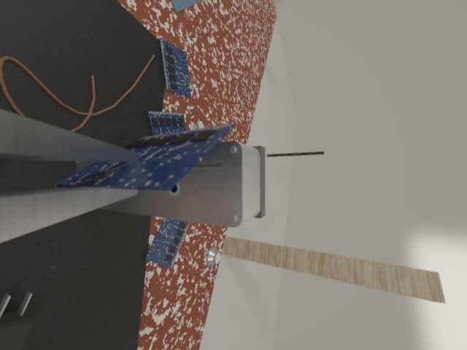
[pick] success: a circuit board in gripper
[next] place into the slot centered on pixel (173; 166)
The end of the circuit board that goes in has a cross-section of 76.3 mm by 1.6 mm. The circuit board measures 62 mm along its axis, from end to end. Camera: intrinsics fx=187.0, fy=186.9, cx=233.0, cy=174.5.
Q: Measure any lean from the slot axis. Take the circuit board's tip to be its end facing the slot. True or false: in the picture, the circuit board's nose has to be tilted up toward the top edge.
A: False
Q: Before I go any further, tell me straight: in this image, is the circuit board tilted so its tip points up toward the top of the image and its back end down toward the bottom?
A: Yes
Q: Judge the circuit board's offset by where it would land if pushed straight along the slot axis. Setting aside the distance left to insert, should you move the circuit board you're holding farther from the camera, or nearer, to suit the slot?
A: Farther
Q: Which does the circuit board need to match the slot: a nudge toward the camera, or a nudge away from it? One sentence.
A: It needs a nudge away from the camera.
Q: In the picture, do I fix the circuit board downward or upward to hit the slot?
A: Fix it downward in the picture.
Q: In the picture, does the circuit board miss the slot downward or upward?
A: It misses upward in the picture.
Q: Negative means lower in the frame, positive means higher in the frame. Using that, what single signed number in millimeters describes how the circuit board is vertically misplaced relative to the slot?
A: +23.6 mm
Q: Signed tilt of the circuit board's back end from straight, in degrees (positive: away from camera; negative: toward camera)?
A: -8°
